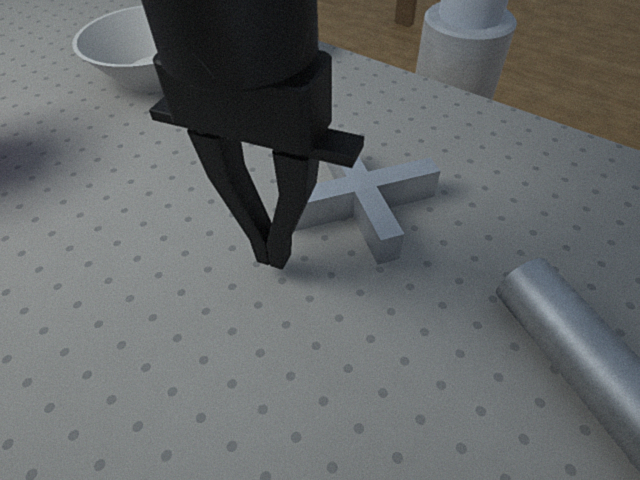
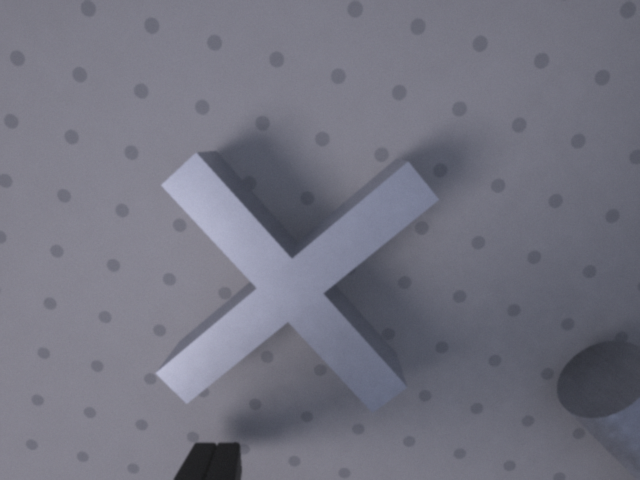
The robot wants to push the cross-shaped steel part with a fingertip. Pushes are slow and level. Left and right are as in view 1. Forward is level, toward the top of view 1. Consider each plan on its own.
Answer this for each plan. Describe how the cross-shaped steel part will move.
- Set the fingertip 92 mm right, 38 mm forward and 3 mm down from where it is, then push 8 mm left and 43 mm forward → It slides, and turns counterclockwise by about 35° (seen from above).
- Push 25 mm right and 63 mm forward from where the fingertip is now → It slides, and turns clockwise by about 35° (seen from above).
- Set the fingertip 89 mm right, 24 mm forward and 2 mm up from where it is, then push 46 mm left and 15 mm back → It slides, and turns clockwise by about 35° (seen from above).
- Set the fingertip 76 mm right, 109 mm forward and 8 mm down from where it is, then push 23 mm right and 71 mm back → It slides, and turns clockwise by about 40° (seen from above).
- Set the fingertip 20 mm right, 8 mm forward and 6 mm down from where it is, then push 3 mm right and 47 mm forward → It slides, and turns clockwise by about 30° (seen from above).
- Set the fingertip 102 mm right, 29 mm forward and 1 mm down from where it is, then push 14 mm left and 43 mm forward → It slides, and turns counterclockwise by about 25° (seen from above).
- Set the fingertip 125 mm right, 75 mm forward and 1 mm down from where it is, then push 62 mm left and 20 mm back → It slides along with almost no turn.
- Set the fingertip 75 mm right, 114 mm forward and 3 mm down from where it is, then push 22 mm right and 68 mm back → It slides, and turns clockwise by about 30° (seen from above).
